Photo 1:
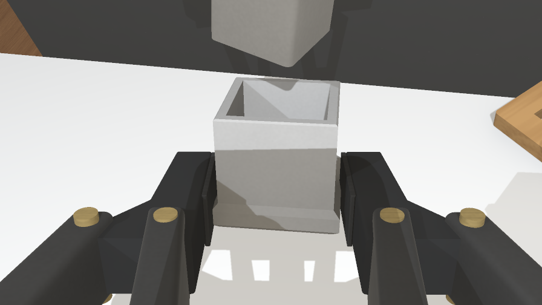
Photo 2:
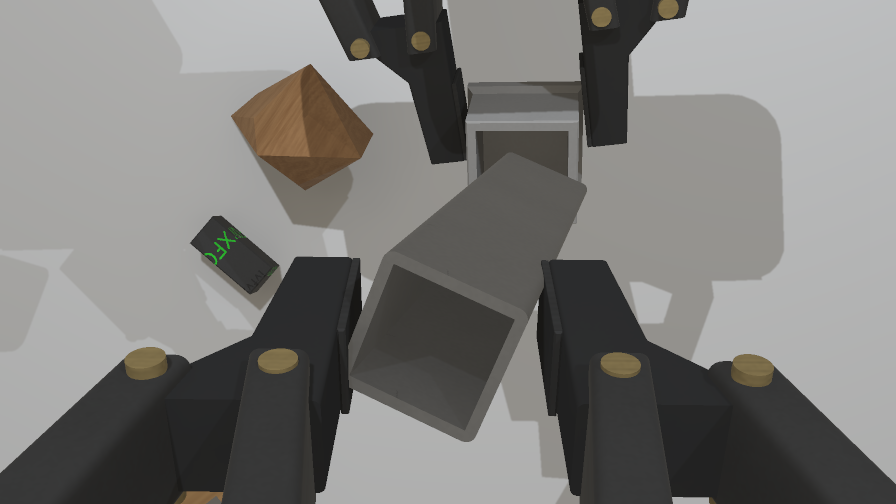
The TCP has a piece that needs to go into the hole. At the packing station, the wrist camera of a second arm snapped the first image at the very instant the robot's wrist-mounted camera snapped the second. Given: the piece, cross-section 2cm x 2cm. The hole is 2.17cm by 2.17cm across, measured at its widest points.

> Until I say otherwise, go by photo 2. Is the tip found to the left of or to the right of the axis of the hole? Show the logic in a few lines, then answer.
Tip at [530, 208], hole at [522, 174]
Gap along the axis ≈ 14.5 mm
Pushed straight in, it lands at [532, 182]
Its miss has a component of 11.0 px to the right
Scale that way ≈ 4.18 px/mm
Offset = 11.0 / 4.18 = 2.6 mm
Answer: right
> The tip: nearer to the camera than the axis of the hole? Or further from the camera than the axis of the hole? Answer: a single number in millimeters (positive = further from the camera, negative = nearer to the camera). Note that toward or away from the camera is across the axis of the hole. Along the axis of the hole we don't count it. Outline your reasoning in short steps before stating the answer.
Photo 2: tip at [530, 208], hole at [522, 174]
Photo 1: tip at [271, 33], hole at [281, 98]
Let g be the gap along the axis, d the offset away from photo 2's camera, and s the offset to the right in photo 2
s ≈ 2.6 mm
In photo 2 it looks 7.5 mm out along the axis: 0.39 g + 0.92 d - 0.01 s = 7.5
In photo 1 it looks 14.4 mm out along the axis: 0.93 g + 0.37 d + 0.07 s = 14.4
Solving: g = 14.5 mm, d = 2.0 mm
Answer: 2.0
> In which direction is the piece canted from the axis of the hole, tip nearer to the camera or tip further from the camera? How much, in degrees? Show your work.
Tip at [530, 208]
50 mm back along its center line: [491, 262]
If it were straight, that would be at [521, 325]
The difference has a component of 55.6 px nearer to the camera
At about 4.9 px/mm, that's 55.6 / 4.9 = 11.3 mm
Its tail end leans asin(11.3 / 50) = 13° that way, so its tip points further from the camera
Answer: further, 13 deg
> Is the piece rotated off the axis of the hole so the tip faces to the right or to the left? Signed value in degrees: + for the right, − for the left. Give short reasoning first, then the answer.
Tip at [530, 208]
50 mm back along its center line: [491, 262]
If it were straight, that would be at [521, 325]
The difference has a component of 35.2 px to the left
At about 5.67 px/mm, that's 35.2 / 5.67 = 6.2 mm
Its tail end leans asin(6.2 / 50) = 7° that way, so its tip points to the right
Answer: 7
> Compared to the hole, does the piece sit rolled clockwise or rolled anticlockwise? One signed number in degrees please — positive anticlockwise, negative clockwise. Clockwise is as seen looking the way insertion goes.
-22
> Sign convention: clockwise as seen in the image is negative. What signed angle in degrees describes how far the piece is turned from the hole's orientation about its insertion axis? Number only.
-22
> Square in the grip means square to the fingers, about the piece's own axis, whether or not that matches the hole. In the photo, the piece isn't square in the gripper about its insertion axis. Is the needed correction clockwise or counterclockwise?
Counterclockwise
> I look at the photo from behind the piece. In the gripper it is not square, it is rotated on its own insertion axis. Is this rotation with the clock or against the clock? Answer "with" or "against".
with
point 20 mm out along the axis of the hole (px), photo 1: [281, 11]
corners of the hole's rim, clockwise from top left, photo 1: [243, 80], [330, 83], [327, 120], [225, 115]
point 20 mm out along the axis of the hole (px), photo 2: [518, 209]
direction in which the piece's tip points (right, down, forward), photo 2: [0.22, -0.23, 0.95]
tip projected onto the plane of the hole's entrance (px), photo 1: [272, 94]
